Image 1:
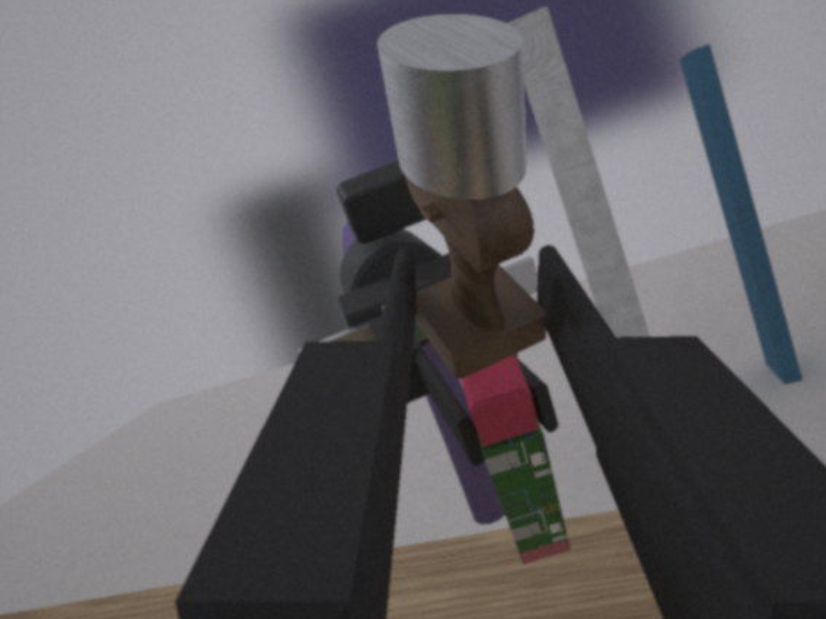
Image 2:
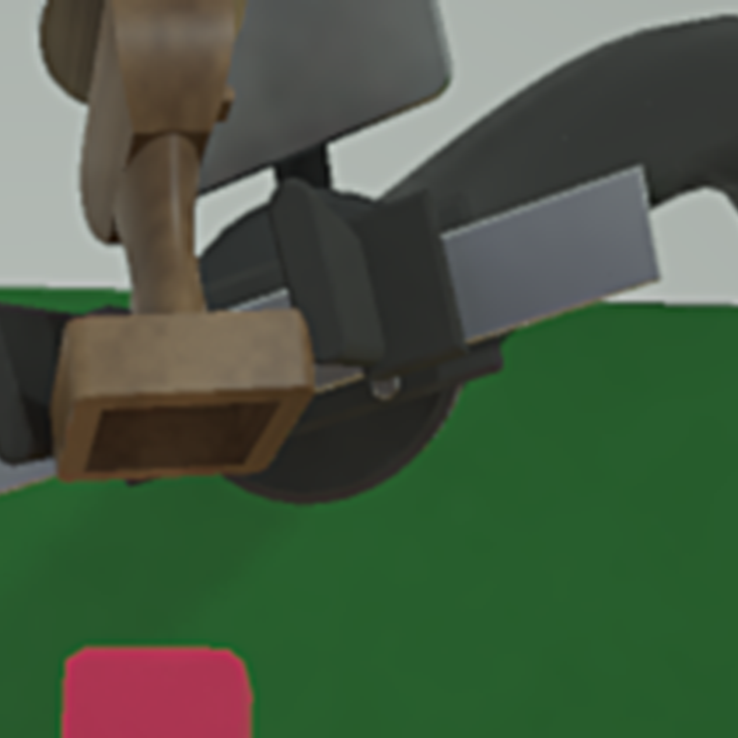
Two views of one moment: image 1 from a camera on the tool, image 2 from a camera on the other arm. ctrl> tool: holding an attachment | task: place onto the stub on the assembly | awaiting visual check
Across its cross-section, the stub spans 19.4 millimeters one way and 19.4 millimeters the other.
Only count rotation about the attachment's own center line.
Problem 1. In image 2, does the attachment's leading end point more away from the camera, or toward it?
toward
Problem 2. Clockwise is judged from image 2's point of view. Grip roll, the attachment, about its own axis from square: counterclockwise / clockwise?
clockwise
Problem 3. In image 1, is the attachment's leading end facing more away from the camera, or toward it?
away
